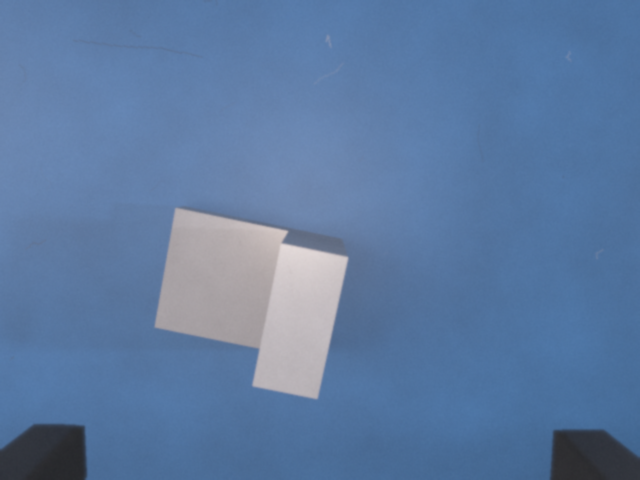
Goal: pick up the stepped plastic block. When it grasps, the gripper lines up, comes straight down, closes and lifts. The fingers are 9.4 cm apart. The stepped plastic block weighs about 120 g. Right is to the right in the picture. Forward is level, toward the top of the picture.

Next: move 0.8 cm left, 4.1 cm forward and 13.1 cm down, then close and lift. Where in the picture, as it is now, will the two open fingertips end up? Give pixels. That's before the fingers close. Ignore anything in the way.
[194, 208] and [409, 210]

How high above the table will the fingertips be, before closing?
2.5 cm

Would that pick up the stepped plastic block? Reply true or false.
false

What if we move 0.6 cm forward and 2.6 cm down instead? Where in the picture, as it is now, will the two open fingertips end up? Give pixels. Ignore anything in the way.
[131, 372] and [507, 376]

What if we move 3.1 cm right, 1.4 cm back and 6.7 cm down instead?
[270, 387] and [555, 390]
